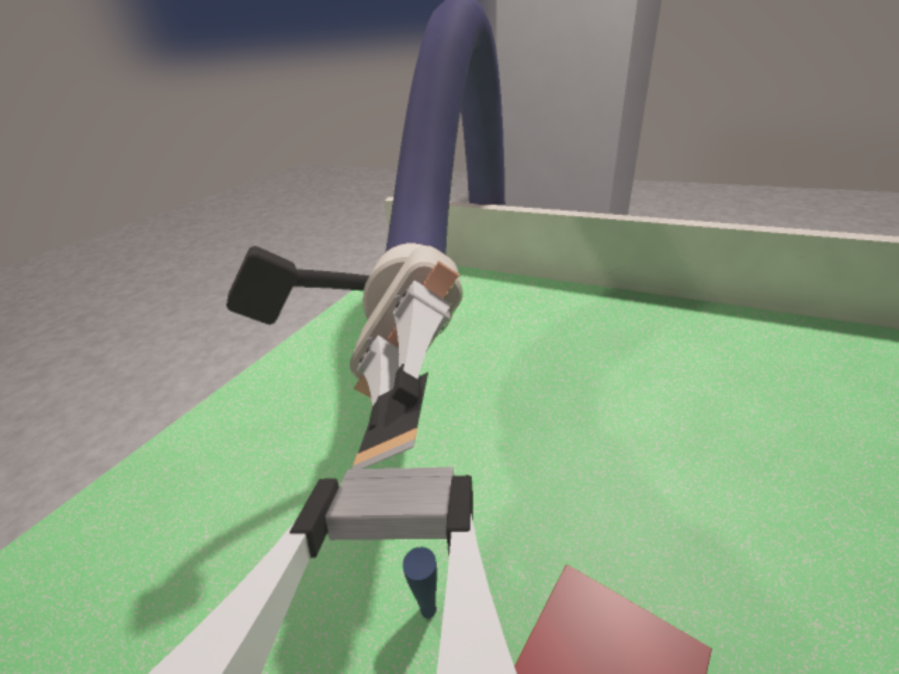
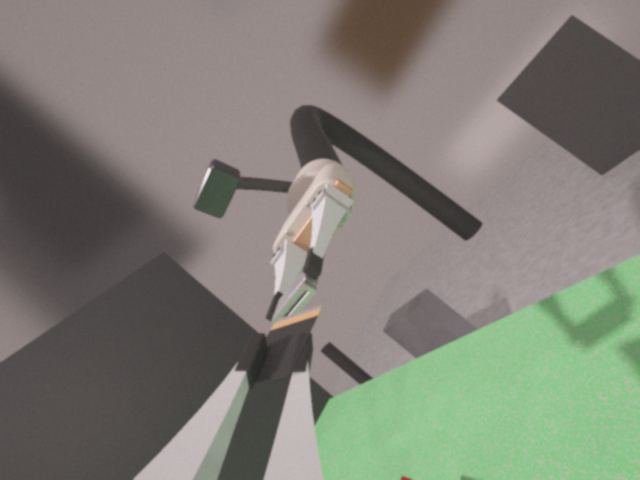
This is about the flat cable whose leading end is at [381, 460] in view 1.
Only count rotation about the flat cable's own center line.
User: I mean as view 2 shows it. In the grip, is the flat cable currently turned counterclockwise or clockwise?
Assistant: Counterclockwise
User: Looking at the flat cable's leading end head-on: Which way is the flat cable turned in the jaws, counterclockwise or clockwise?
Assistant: Clockwise
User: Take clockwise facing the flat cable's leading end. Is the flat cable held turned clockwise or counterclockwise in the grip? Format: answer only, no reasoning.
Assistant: Clockwise
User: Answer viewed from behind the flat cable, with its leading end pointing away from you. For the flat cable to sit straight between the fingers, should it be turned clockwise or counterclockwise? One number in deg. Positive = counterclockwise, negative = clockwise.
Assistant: -24
